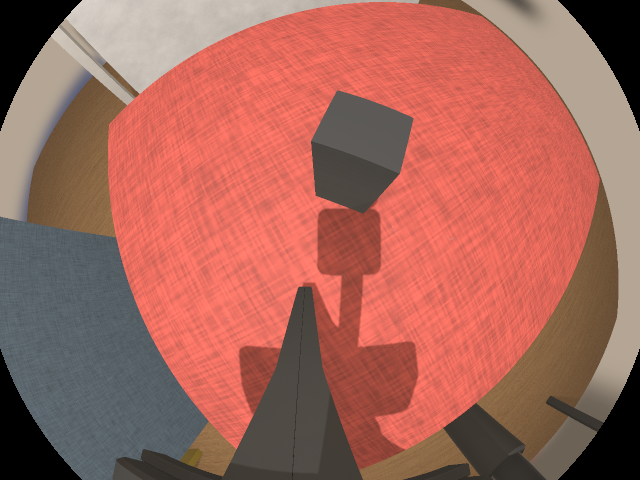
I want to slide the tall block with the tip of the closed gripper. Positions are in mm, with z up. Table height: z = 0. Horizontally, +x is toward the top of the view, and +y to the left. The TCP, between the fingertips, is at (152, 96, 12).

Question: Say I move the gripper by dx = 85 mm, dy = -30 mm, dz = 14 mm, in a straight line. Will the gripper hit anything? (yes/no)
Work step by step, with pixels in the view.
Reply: Path of the gripper's tip: (305, 289) to (353, 150)
Height above the table: 12 mm to 26 mm
After 60 mm, a finger hits the tall block at (342, 193).
Answer: yes

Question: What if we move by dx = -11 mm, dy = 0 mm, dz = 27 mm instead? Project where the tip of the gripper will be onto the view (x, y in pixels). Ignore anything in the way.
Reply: (300, 317)

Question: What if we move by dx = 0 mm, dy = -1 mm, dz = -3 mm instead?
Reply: (308, 288)

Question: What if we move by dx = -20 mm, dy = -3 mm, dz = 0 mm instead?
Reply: (311, 320)
